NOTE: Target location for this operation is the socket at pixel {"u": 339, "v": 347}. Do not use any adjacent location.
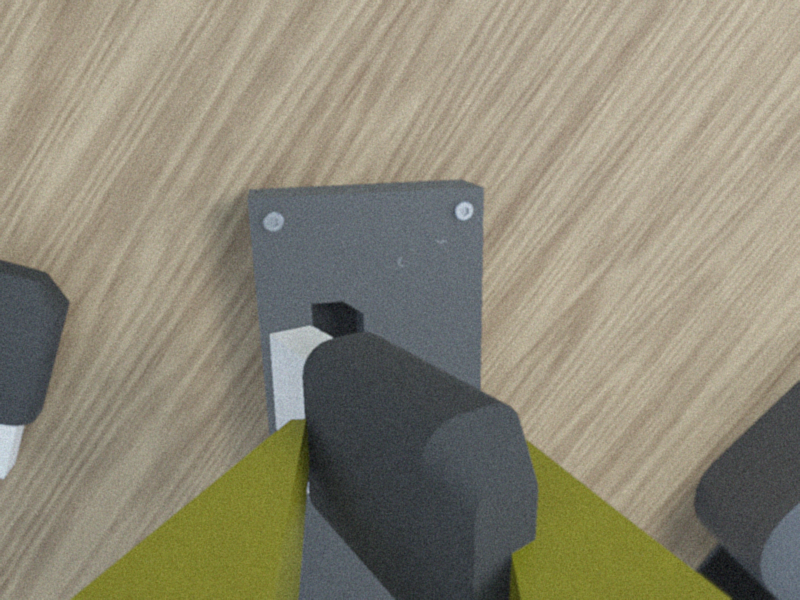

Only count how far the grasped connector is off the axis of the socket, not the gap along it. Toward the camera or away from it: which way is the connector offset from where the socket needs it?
Toward

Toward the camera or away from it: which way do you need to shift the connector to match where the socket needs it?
Away

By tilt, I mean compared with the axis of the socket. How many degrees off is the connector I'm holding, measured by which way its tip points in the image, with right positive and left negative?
-21°

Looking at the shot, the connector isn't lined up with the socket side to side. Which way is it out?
Left
